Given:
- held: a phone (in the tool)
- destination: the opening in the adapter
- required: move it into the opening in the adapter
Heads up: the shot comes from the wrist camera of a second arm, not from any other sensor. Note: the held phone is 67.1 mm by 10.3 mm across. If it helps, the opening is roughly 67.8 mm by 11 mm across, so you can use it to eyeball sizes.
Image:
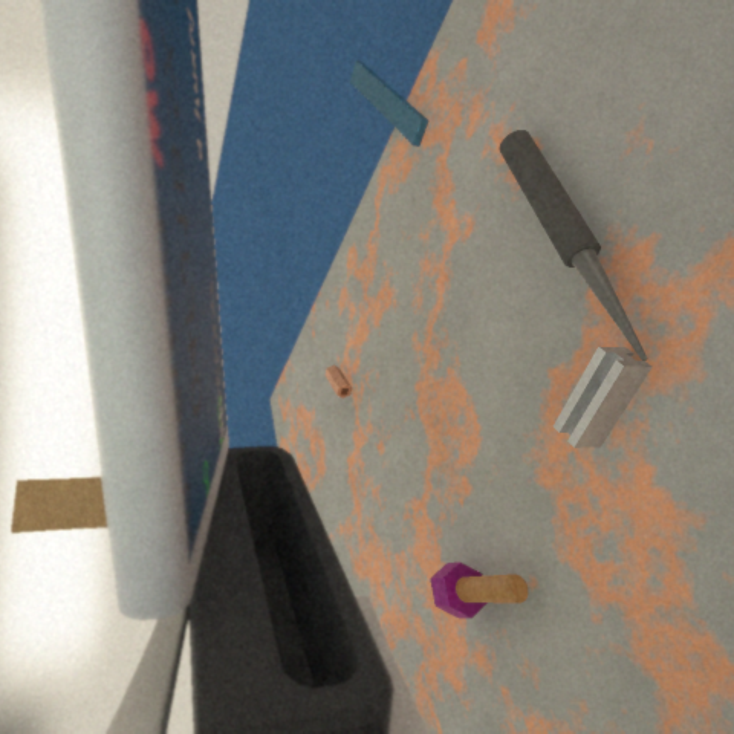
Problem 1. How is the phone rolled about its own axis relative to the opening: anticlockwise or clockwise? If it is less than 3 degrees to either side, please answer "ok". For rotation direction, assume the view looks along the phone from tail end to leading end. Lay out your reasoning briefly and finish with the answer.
Across its leading end, its midline runs from (162, 504) to (214, 502)
Matched to the opening, that would run from (161, 506) to (215, 500)
So it's rolled about 11° clockwise
Answer: clockwise

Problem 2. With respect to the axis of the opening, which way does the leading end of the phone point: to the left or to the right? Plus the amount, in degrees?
right, 3 degrees

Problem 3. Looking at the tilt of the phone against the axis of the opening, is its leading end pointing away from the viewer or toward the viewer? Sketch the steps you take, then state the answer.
If it were straight, the phone would be seen about 58° from end-on
It's seen about 63° from end-on
Its tail end leans 63 - 58 = 5° away from the viewer, so its leading end points toward the viewer
Answer: toward

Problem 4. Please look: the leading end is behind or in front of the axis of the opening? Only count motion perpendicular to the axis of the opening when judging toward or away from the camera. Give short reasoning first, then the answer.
Leading end at (188, 503), opening at (280, 532)
Gap along the axis ≈ 3.2 mm
Pushed straight in, it lands at (189, 517)
Its miss has a component of 18.0 px away from the viewer
Scale that way ≈ 3.06 px/mm
Offset = 18.0 / 3.06 = 5.9 mm
Answer: behind

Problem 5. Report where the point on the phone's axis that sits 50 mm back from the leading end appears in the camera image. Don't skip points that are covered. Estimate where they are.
(165, 241)
